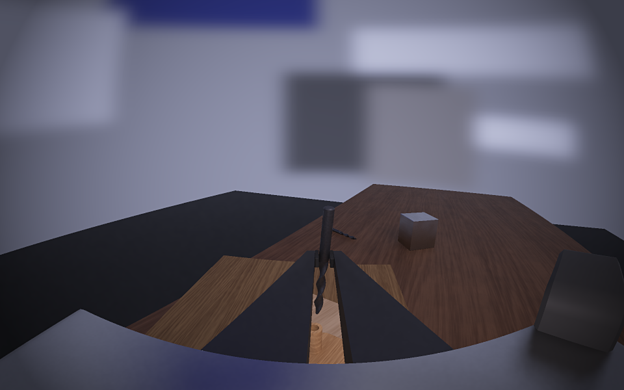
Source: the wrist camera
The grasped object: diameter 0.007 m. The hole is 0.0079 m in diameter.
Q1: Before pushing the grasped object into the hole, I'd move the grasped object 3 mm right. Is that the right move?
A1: No. That move goes the wrong way. Swing the grasped object's upper end 4.2 degrees left and 4.8 degrees away from the camera, pivoting on its leading end. Move the grasped object 3 mm left. Then push it straight in.
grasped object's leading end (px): (317, 311)
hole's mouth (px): (314, 327)
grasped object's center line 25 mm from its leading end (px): (320, 286)
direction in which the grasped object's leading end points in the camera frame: [-0.07, 0.96, 0.28]
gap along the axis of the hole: 18 mm
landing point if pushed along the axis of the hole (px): (317, 327)
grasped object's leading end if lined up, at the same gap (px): (314, 311)
